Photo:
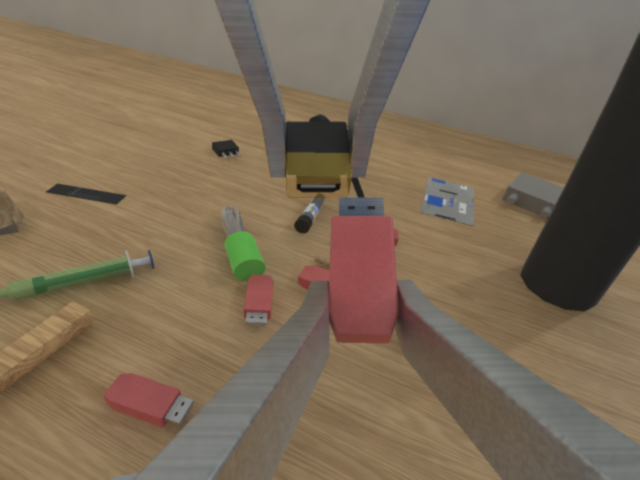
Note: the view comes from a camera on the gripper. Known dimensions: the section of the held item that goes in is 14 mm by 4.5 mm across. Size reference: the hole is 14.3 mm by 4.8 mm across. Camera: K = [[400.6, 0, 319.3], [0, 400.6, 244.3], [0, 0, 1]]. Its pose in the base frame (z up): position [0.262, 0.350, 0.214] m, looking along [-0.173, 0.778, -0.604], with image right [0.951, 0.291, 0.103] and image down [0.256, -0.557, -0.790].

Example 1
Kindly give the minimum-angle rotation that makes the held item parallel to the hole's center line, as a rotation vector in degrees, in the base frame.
[2, -1, 5]
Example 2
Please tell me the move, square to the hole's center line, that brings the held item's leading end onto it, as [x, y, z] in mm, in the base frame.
[-12.7, -4.8, -1.0]
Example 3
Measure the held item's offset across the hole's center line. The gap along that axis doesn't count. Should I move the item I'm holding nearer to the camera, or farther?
I should move it nearer.
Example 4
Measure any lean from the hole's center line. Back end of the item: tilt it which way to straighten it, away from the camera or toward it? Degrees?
Away from the camera, 3°
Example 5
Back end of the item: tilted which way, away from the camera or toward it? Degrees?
Toward the camera, 3°
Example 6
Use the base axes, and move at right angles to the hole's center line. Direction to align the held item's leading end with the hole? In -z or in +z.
-z
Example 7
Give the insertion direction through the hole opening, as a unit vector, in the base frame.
[-0.35, 0.85, 0.40]
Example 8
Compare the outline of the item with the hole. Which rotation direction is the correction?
Clockwise
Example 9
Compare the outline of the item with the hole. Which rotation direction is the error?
Counterclockwise
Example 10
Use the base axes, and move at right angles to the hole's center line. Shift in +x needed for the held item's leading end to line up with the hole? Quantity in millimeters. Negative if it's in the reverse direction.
-13
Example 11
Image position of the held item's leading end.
[360, 201]
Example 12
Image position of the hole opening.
[318, 188]
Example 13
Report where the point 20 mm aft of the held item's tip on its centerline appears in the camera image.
[361, 255]
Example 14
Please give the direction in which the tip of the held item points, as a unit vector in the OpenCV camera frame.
[0.04, -0.86, 0.51]
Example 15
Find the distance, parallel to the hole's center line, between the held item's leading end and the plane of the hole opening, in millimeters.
5 mm
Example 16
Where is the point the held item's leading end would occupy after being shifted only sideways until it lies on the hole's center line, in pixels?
[319, 201]
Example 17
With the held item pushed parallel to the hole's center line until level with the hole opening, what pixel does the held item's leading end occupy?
[359, 188]
